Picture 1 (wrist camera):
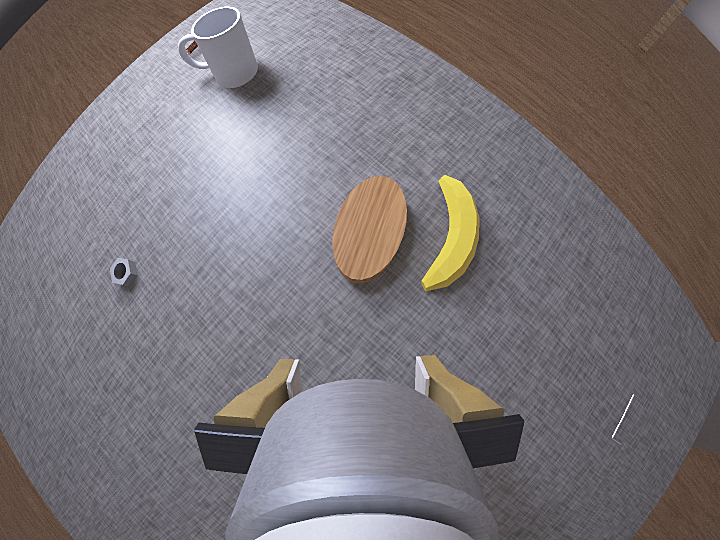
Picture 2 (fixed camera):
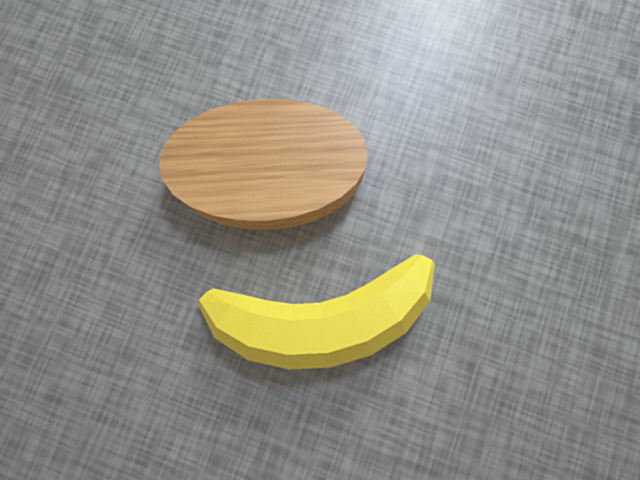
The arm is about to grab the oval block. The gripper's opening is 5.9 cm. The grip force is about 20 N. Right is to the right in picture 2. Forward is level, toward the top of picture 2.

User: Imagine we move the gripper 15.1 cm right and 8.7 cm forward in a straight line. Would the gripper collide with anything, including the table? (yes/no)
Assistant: no
